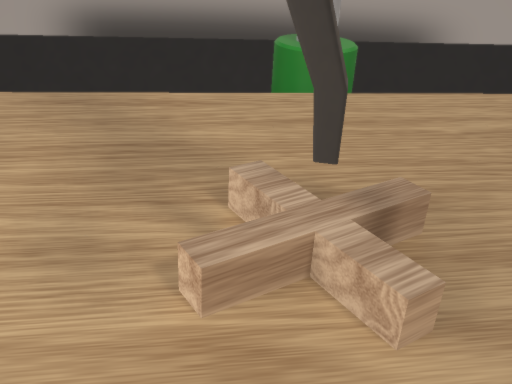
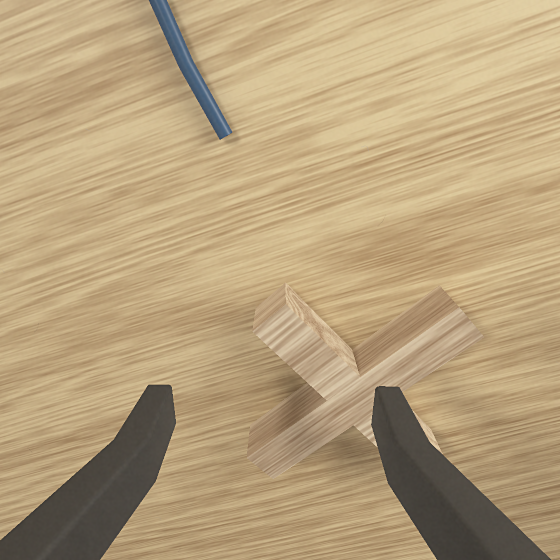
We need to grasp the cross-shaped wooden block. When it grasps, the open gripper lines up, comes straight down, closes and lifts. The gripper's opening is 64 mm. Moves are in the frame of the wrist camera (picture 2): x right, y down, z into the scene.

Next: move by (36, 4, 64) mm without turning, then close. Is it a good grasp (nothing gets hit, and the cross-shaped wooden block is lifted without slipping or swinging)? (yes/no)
yes

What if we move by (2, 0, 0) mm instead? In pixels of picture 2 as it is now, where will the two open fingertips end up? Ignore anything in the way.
(181, 405) and (380, 407)

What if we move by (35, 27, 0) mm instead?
(284, 487) and (483, 489)

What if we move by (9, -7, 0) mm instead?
(201, 384) and (400, 385)

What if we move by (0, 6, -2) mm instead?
(172, 425) and (374, 427)
